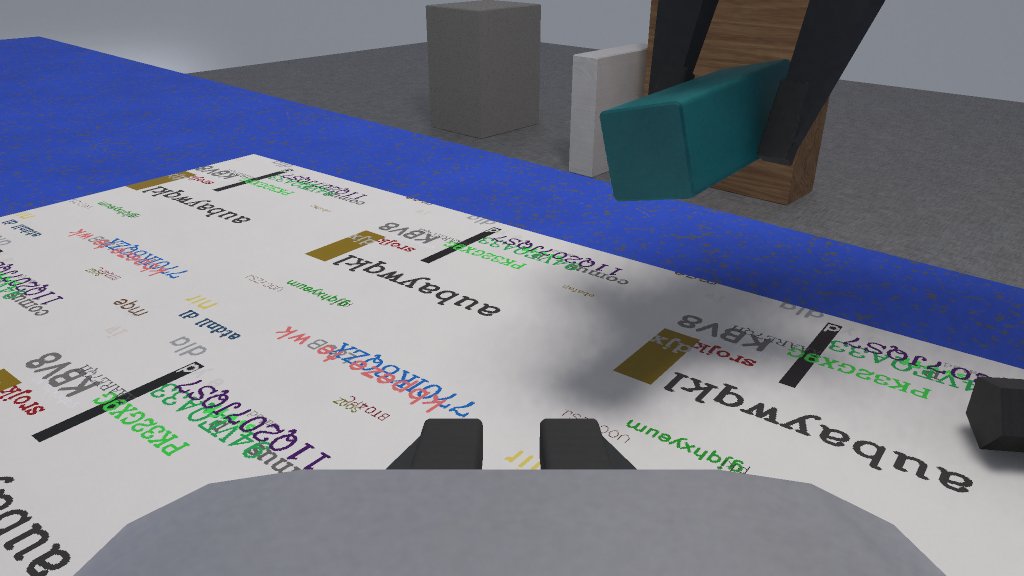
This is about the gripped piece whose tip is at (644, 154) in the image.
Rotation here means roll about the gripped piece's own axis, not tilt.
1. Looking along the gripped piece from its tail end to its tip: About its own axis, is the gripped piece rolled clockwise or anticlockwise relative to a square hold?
Clockwise
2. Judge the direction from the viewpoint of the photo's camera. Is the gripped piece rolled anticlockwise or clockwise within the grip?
Anticlockwise
